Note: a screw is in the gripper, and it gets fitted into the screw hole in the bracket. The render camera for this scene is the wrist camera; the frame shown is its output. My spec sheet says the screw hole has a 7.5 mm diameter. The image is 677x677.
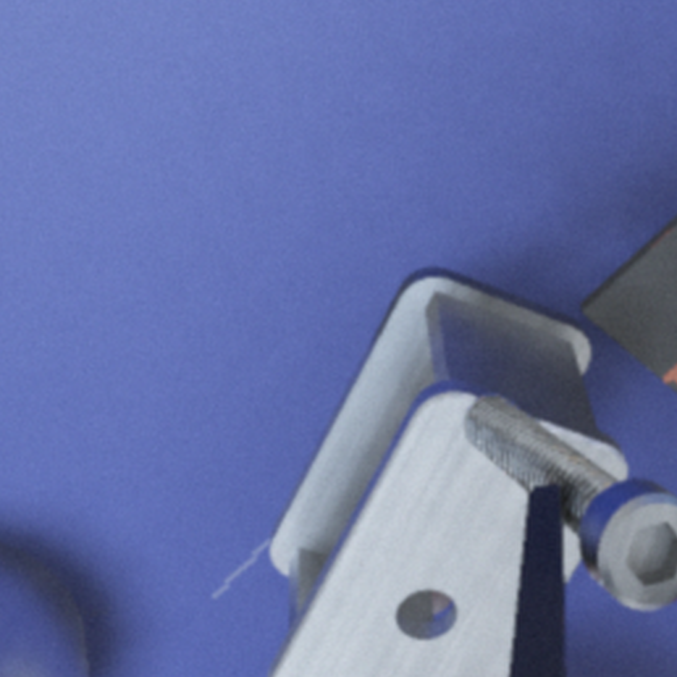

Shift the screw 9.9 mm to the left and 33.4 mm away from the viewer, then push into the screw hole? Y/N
No. Tilt the screw's back end 14° to the left and 18° away from the viewer, pivoting on its leading end. Then make that move, and push it straight in.
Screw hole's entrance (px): x=426, y=615
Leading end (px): x=489, y=421
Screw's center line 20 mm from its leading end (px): x=556, y=475
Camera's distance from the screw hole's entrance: 20.2 cm
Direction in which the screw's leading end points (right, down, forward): [-0.29, -0.02, 0.96]
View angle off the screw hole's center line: 41°
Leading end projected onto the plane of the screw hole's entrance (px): x=477, y=362
